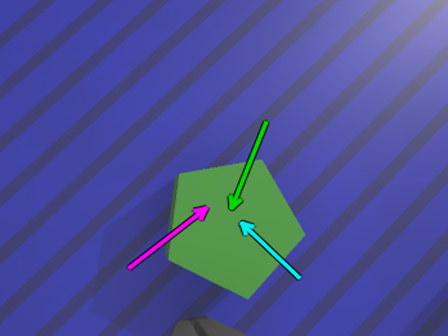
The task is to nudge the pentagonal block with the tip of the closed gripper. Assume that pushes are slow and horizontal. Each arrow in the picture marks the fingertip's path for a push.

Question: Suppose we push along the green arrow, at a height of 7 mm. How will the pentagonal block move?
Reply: It slides along with almost no turn.
